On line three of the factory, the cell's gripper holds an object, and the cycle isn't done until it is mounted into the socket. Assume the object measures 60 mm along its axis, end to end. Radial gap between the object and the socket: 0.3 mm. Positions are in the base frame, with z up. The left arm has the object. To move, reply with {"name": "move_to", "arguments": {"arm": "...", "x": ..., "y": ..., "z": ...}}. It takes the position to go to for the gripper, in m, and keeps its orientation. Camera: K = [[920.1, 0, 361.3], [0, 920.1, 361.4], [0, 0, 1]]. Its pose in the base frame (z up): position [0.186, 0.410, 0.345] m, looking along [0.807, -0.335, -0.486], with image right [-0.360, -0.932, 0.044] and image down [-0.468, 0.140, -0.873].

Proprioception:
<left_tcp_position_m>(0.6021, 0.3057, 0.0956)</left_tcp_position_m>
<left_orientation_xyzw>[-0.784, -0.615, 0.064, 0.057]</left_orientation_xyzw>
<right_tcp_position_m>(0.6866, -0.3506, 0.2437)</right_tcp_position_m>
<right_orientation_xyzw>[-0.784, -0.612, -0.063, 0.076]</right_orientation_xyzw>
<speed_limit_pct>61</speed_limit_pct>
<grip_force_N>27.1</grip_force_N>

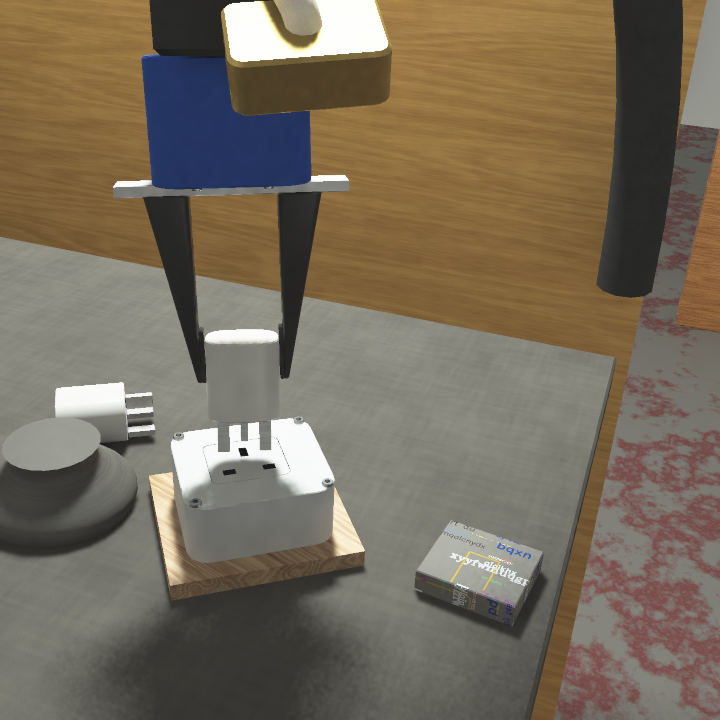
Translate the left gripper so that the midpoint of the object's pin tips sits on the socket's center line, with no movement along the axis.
{"name": "move_to", "arguments": {"arm": "left", "x": 0.6060, "y": 0.3041, "z": 0.0956}}

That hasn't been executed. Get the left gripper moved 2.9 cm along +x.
{"name": "move_to", "arguments": {"arm": "left", "x": 0.6311, "y": 0.3057, "z": 0.0956}}
